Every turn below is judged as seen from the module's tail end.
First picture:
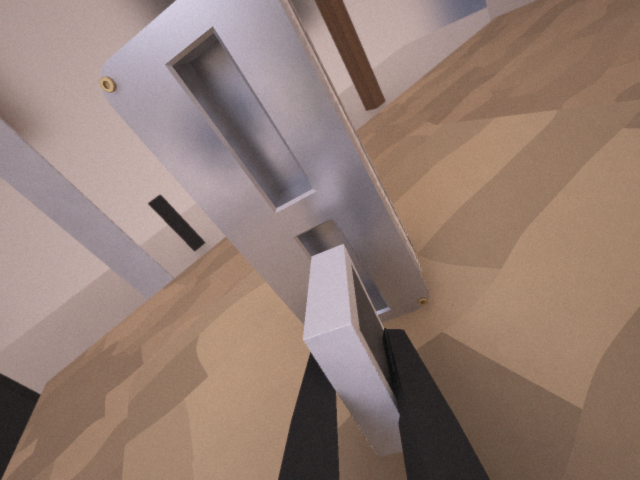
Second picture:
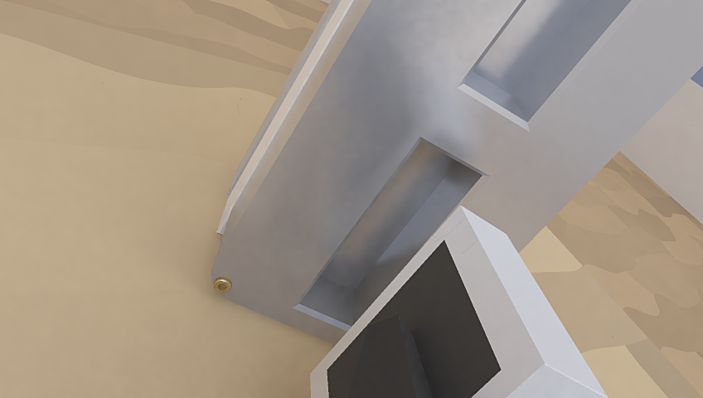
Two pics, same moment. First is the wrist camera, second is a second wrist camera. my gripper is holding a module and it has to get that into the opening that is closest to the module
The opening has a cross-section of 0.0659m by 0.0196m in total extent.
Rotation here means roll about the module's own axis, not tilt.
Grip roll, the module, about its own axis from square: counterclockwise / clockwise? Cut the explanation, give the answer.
Counterclockwise
